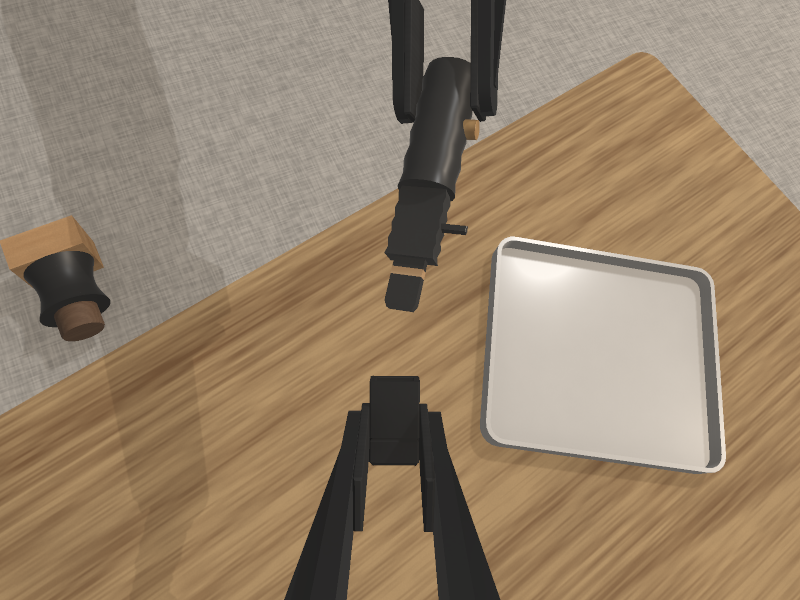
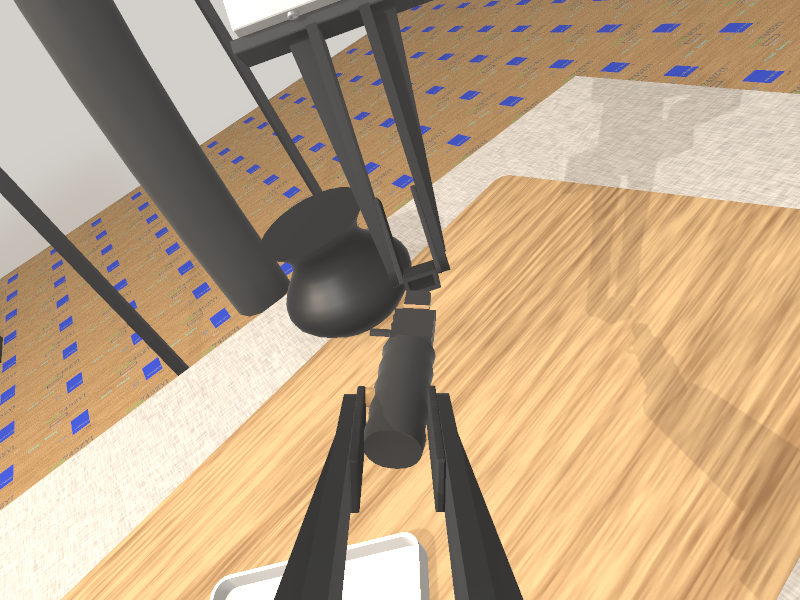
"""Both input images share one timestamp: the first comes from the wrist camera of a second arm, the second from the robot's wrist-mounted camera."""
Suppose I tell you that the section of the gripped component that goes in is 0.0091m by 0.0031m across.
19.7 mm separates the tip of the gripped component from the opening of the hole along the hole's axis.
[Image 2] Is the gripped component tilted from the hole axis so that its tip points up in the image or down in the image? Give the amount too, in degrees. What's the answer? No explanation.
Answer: Up, 20°
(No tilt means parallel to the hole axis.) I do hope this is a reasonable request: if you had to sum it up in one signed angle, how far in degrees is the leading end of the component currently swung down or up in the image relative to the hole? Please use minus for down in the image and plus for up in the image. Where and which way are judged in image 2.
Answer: +20°
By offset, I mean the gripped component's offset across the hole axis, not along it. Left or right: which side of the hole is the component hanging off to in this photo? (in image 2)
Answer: left
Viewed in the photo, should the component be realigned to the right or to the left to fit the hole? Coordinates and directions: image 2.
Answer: Right
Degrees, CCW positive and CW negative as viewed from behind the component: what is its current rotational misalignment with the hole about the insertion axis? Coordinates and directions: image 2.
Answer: -18°
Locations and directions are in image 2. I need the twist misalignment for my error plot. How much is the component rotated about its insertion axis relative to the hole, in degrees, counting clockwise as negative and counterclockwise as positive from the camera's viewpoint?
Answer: -18°
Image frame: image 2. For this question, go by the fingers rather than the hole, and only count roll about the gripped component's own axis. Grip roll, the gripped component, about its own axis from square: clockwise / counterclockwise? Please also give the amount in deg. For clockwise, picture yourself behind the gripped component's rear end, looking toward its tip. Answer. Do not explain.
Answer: Counterclockwise, 1°
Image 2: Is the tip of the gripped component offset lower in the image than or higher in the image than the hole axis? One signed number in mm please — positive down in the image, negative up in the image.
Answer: 0
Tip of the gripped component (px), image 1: x=399, y=309
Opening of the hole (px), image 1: x=394, y=378
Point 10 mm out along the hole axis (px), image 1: x=395, y=343
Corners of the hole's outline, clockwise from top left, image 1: x=376, y=377, x=413, y=377, x=413, y=380, x=376, y=380
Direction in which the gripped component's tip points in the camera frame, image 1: [-0.21, 0.95, -0.22]
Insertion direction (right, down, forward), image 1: [-0.01, 1.00, 0.08]
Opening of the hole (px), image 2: x=421, y=283
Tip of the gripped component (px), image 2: x=419, y=293
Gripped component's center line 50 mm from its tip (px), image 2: x=403, y=384
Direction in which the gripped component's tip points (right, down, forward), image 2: [0.12, -0.55, 0.82]
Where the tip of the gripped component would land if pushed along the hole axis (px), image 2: x=418, y=282
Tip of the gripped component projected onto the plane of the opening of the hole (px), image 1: x=399, y=379
